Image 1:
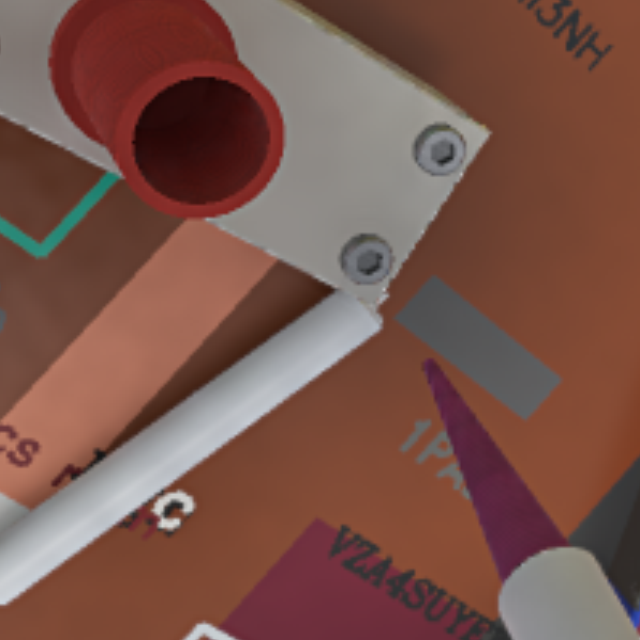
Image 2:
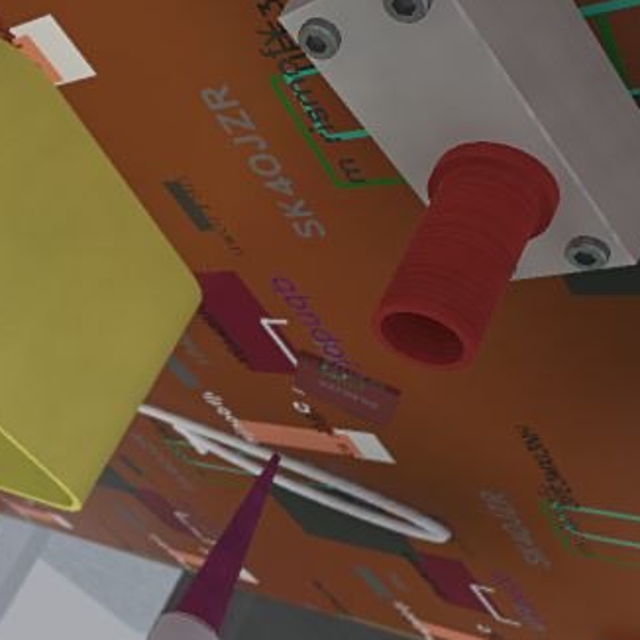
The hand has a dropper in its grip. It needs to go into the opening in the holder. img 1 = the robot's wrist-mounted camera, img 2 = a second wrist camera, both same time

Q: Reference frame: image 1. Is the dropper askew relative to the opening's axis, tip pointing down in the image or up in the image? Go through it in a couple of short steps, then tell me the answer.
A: Tip at (428, 364)
30 mm back along its center line: (555, 599)
If it were straight, that would be at (564, 527)
The difference has a component of 75.2 px down in the image
At about 11.22 px/mm, that's 75.2 / 11.22 = 6.7 mm
Its rear end leans asin(6.7 / 30) = 13° that way, so its tip points up in the image
Answer: Up
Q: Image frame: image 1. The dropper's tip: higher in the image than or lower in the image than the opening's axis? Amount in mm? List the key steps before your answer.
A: Tip at (428, 364), opening at (202, 141)
Gap along the axis ≈ 33.5 mm
Pushed straight in, it lands at (323, 237)
Its miss has a component of 115.3 px down in the image
Scale that way ≈ 8.98 px/mm
Offset = 115.3 / 8.98 = 12.8 mm
Answer: Lower, 12.8 mm
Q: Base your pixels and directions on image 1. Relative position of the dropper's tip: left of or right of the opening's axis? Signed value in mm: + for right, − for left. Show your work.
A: Tip at (428, 364), opening at (202, 141)
Gap along the axis ≈ 33.5 mm
Pushed straight in, it lands at (323, 237)
Its miss has a component of 110.6 px right
Scale that way ≈ 9.73 px/mm
Offset = 110.6 / 9.73 = 11.4 mm
Answer: +11.4
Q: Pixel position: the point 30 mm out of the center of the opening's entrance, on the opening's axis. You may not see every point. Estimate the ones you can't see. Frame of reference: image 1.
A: (279, 242)
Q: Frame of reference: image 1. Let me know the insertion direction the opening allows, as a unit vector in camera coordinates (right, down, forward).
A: [-0.47, -0.32, 0.82]
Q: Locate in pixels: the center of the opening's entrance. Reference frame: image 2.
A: (421, 339)
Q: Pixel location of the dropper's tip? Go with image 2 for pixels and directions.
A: (276, 456)
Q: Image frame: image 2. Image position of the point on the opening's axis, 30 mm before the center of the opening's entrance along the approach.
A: (342, 500)
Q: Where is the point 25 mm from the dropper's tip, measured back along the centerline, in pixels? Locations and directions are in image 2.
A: (202, 608)
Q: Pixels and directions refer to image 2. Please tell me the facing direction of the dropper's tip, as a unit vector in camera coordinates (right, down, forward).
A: [0.45, -0.73, 0.51]
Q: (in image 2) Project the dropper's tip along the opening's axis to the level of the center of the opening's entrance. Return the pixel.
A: (375, 267)
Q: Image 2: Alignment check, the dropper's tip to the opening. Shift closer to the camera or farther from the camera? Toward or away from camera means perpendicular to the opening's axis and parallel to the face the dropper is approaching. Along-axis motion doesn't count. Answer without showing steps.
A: Farther
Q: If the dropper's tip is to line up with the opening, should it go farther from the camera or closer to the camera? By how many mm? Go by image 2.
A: Farther, 13.2 mm
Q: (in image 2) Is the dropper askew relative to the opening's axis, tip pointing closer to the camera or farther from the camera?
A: Farther
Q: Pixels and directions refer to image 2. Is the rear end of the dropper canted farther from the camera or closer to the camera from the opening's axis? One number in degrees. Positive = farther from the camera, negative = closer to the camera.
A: -13
